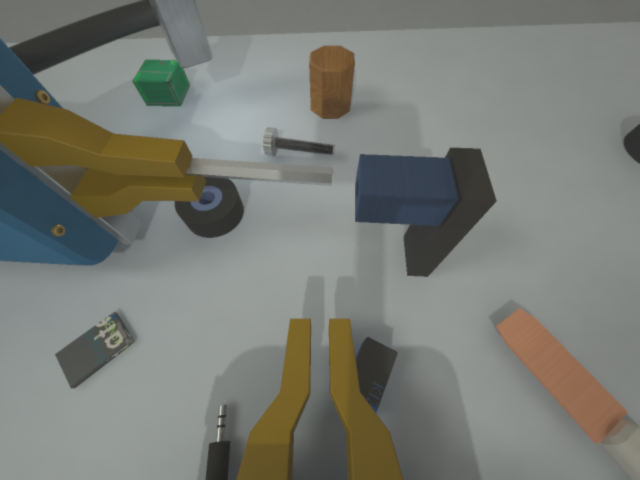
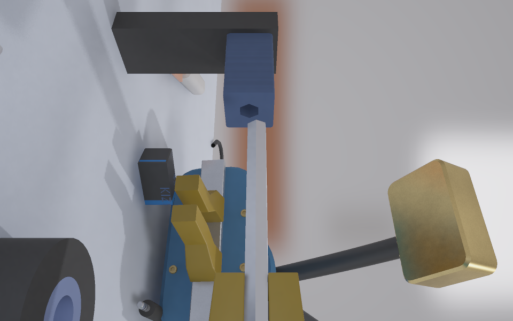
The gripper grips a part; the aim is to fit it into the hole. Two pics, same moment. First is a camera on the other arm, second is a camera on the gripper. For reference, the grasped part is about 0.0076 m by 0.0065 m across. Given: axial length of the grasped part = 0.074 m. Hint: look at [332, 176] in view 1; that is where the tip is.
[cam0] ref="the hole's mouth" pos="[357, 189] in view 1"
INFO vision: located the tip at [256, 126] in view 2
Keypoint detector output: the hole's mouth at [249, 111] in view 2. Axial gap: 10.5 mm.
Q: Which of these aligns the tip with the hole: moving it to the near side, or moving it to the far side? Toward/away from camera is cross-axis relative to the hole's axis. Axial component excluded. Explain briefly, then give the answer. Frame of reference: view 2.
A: View 2: tip at [256, 126], hole at [249, 111]
View 1: tip at [332, 176], hole at [357, 189]
Let g be the gap along the axis, d the offset away from view 2's camera, and s the offset to the right in view 2
s ≈ 3.0 mm
In view 2 it looks 5.7 mm out along the axis: 0.75 g + 0.66 d - 0.01 s = 5.7
In view 1 it looks 10.4 mm out along the axis: 1.0 g - 0.06 d - 0.07 s = 10.4
Solving: g = 10.4 mm, d = -3.2 mm
Final answer: far side
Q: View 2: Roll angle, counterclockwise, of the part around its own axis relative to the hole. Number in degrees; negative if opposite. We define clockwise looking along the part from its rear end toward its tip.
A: 5
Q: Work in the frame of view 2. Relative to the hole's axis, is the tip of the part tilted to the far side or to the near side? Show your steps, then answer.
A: If it were straight, the part would be seen about 51° from end-on
It's seen about 49° from end-on
Its rear end leans 51 - 49 = 2° to the near side, so its tip points to the far side
Final answer: far side
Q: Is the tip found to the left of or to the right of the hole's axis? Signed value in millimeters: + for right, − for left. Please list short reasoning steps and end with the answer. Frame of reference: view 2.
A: Tip at [256, 126], hole at [249, 111]
Gap along the axis ≈ 10.5 mm
Pushed straight in, it lands at [256, 105]
Its miss has a component of 7.7 px right
Scale that way ≈ 2.53 px/mm
Offset = 7.7 / 2.53 = 3.0 mm
Final answer: 3.0
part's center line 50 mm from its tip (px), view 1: [212, 168]
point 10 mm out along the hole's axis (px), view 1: [332, 187]
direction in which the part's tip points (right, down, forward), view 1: [1.00, 0.08, -0.05]
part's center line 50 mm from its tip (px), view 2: [256, 251]
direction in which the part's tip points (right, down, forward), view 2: [0.00, -0.80, 0.60]
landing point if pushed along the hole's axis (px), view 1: [358, 177]
